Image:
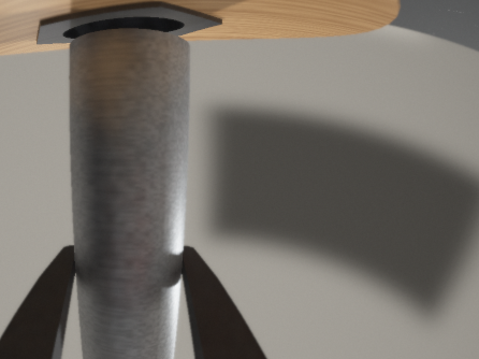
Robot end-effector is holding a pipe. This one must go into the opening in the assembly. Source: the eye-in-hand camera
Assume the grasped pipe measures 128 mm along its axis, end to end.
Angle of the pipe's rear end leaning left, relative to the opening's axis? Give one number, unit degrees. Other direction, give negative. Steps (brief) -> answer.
Tip at (129, 46)
50 mm back along its center line: (128, 201)
If it were straight, that would be at (141, 195)
The difference has a component of 12.8 px left
At about 3.02 px/mm, that's 12.8 / 3.02 = 4.2 mm
Its rear end leans asin(4.2 / 50) = 5° that way, so its tip points right
Answer: 5
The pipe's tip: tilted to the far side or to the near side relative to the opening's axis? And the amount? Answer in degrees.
Far side, 9 deg
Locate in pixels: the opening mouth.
(123, 29)
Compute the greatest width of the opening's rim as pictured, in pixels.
122 px
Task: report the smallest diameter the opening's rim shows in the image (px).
20 px
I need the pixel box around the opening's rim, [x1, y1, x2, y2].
[62, 16, 184, 39]
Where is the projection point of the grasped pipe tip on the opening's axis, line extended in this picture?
(125, 46)
